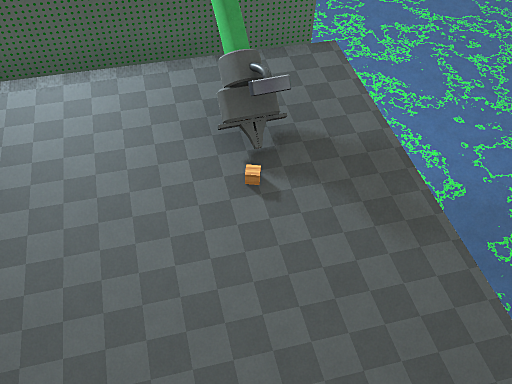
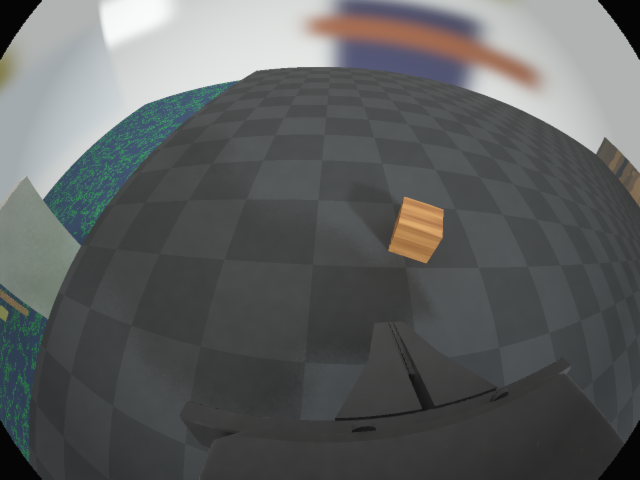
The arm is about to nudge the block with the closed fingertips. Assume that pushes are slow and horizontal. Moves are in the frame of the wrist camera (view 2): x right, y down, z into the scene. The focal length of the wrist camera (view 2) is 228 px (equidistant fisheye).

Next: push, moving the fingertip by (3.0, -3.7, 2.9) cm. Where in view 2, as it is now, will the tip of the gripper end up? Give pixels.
(425, 240)

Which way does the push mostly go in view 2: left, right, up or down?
up

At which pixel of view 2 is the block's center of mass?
(416, 230)

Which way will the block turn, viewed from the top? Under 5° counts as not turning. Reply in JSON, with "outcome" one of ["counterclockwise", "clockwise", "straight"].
{"outcome": "counterclockwise"}

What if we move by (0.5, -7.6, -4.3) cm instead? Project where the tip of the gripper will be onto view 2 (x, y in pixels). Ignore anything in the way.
(449, 80)

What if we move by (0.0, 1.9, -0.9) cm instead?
(387, 384)

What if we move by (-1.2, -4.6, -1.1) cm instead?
(364, 210)

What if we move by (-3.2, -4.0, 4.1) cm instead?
(309, 234)

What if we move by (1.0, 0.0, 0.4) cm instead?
(406, 328)

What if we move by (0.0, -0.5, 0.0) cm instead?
(387, 321)
